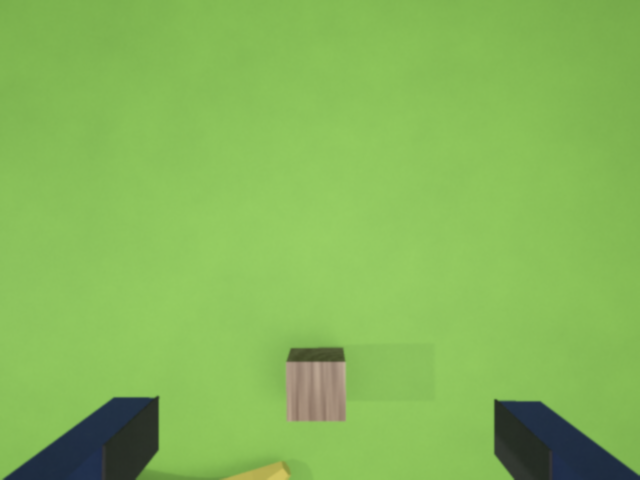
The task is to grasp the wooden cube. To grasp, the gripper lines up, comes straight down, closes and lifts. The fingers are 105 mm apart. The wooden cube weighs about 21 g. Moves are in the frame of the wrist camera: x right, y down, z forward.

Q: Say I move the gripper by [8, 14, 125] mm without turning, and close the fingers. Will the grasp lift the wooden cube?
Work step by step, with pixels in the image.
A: Open fingertips: [248, 360] and [426, 362]
Their height above the table: 12 mm
Way in: clear.
The fingers overlap it by 20 mm from their tips.
Width at the pads: 33 mm
Once gripped, the pads press on it head-on.
Weight: about 21 g
Center of mass: [316, 382], 12 mm horizontally from the middle of where it's gripped
The pads can hold that.
Answer: Yes.
